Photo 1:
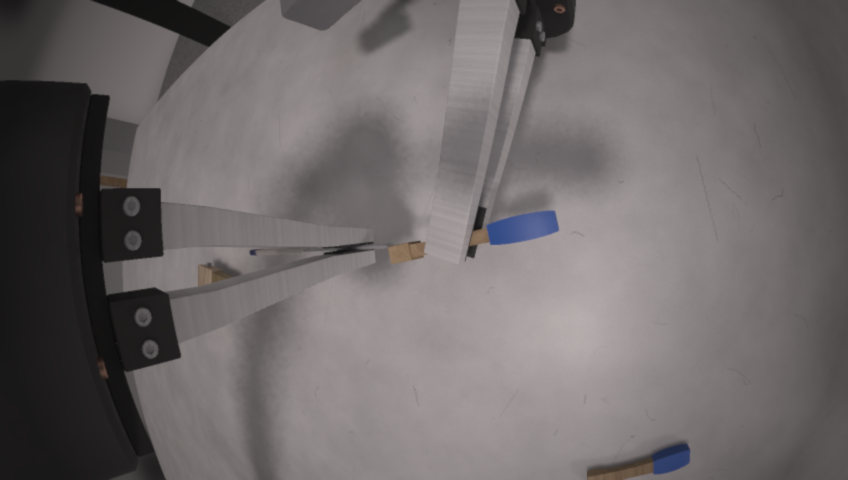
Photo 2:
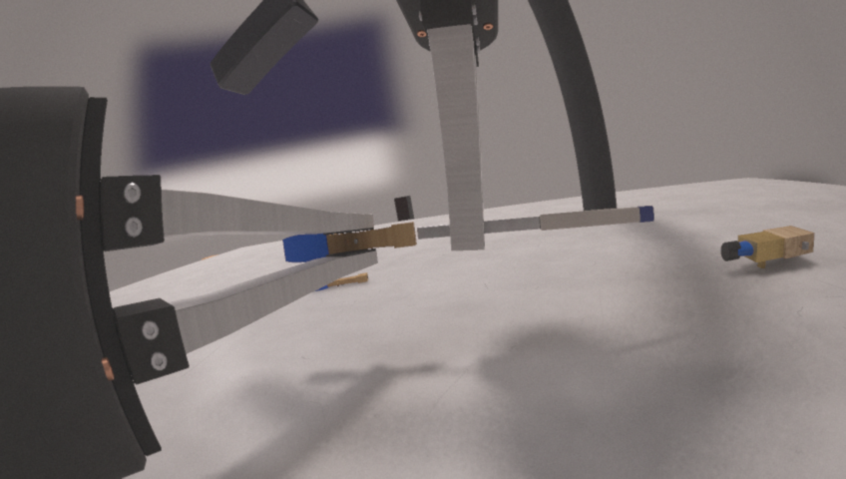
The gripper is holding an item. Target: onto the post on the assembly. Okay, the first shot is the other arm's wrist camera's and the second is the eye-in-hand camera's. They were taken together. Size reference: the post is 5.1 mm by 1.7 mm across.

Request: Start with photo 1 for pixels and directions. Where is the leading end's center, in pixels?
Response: [396, 254]

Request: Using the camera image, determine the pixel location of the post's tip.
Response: [390, 245]

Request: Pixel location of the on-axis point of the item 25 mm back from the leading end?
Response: [455, 242]

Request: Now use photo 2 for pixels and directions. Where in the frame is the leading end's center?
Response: [414, 233]

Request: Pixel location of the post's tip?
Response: [417, 233]

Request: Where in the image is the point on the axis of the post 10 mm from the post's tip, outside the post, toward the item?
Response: [394, 235]

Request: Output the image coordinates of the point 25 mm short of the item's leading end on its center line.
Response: [358, 240]

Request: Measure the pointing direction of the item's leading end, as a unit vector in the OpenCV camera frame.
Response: [0.99, -0.12, -0.08]

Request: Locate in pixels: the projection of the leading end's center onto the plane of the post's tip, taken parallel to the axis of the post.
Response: [419, 233]

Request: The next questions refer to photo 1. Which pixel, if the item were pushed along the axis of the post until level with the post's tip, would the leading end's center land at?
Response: [391, 254]

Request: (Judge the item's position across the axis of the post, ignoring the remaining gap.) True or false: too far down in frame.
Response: True

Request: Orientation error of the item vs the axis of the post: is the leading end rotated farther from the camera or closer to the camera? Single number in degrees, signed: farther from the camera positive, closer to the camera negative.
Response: -1

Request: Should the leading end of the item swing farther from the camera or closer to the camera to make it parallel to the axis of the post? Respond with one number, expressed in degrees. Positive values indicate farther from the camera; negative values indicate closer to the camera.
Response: 1

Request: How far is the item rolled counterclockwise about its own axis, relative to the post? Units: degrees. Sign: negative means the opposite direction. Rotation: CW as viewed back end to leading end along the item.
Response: 0

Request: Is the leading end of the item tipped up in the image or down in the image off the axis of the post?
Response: down

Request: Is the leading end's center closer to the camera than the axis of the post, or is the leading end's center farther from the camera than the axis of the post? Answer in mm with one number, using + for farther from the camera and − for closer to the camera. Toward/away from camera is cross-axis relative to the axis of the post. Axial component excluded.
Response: 0
